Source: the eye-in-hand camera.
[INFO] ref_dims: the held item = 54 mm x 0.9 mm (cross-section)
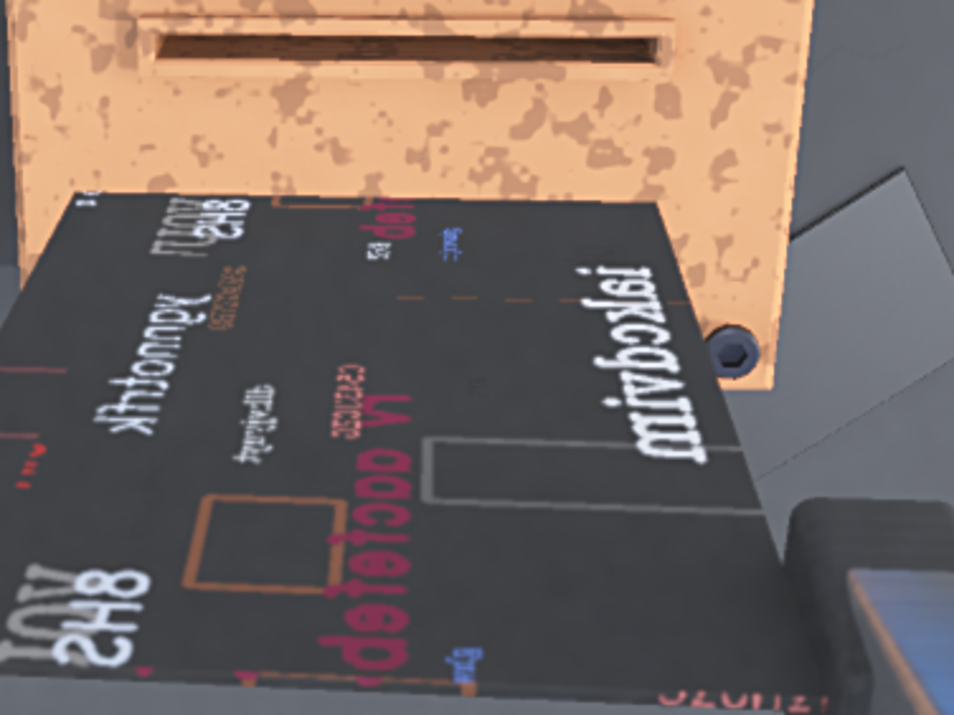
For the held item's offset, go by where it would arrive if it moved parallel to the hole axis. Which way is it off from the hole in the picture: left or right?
Left
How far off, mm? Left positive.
3.6 mm
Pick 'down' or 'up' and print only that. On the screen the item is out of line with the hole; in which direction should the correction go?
up
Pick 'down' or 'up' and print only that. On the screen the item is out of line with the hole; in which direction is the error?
down
